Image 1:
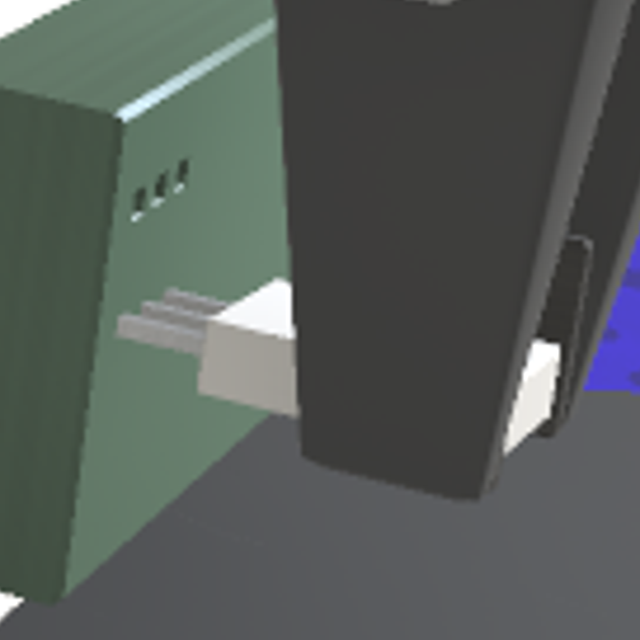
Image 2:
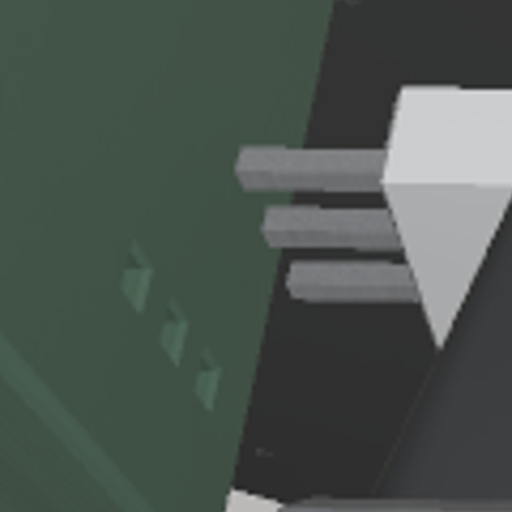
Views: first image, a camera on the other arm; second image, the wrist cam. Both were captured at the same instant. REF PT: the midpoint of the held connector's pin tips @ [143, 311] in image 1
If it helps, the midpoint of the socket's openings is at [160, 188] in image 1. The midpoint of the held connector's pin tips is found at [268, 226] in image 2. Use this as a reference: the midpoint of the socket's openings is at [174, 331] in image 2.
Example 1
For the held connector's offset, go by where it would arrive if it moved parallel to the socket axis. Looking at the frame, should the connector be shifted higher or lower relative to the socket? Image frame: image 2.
Lower

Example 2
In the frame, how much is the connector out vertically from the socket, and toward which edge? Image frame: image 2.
5 mm, toward the top edge

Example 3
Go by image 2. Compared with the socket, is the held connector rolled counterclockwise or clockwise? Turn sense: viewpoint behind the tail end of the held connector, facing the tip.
Clockwise

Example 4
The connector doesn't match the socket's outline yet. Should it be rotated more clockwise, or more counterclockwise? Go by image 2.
It should be rotated more counterclockwise.
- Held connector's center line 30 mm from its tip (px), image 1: [494, 396]
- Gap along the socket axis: 2 mm
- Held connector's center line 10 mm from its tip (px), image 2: [455, 230]
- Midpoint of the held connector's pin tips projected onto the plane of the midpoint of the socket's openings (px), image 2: [240, 226]
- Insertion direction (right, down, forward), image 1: [-0.93, -0.22, 0.29]
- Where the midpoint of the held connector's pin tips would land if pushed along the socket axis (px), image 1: [126, 307]

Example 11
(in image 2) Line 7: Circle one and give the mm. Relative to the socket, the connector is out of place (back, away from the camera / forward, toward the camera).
Back, away from the camera, 9 mm
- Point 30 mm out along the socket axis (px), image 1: [510, 270]
